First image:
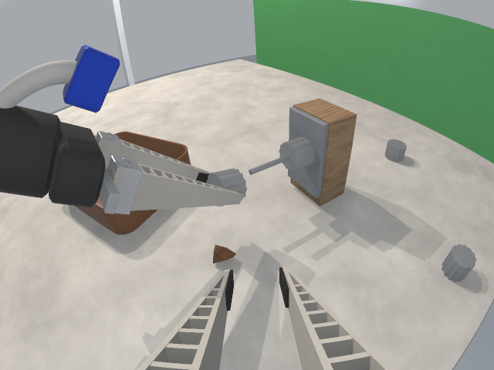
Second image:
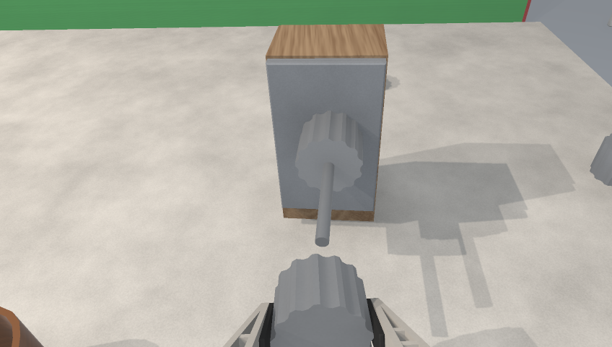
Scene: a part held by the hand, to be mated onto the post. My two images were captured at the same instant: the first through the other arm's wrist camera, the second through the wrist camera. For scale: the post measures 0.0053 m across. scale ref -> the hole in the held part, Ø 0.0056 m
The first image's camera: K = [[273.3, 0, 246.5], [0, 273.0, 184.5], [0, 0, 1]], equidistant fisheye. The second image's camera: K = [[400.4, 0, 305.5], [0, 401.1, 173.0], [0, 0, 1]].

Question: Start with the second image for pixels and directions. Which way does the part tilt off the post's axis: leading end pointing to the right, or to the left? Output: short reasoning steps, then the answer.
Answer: Leading end at (319, 289)
20 mm back along its center line: (321, 334)
If it were straight, that would be at (314, 344)
The difference has a component of 5.9 px to the right
At about 3.22 px/mm, that's 5.9 / 3.22 = 1.8 mm
Its rear end leans asin(1.8 / 20) = 5° that way, so its leading end points to the left
Answer: Left

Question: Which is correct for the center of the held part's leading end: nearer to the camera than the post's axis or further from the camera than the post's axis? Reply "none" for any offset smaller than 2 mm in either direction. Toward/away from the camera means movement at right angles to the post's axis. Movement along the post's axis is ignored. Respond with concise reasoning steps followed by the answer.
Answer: The second image: leading end at (319, 289), post at (321, 242)
The first image: leading end at (236, 184), post at (250, 172)
Let g be the gap along the axis, d the offset away from the second image's camera, and s the offset to the right in the second image
s ≈ 0.6 mm
In the second image it looks 16.6 mm out along the axis: 0.75 g + 0.66 d = 16.6
In the first image it looks 5.9 mm across the axis (down is positive): 0.73 d + 0.69 s = 5.9
Solving: g = 15.5 mm, d = 7.5 mm
Answer: Further

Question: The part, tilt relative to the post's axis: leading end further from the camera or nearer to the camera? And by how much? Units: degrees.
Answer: 15 deg further

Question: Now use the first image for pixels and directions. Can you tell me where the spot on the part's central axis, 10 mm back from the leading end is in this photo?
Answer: (227, 186)

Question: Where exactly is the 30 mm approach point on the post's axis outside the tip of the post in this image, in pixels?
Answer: (222, 183)

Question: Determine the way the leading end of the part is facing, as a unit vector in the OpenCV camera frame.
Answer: [0.78, -0.21, 0.59]

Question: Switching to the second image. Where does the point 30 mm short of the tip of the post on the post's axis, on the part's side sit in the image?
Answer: (315, 315)

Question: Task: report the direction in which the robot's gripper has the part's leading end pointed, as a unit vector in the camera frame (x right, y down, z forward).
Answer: [0.00, -0.42, 0.91]

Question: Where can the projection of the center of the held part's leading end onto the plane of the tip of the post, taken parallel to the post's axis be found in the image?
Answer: (322, 255)

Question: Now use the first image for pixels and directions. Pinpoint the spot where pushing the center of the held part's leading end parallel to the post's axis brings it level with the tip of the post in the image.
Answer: (250, 178)

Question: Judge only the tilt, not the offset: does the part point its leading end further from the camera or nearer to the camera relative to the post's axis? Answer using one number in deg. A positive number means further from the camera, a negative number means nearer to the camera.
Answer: 14

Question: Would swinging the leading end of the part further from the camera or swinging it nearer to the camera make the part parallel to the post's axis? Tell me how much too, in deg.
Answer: 14 deg nearer
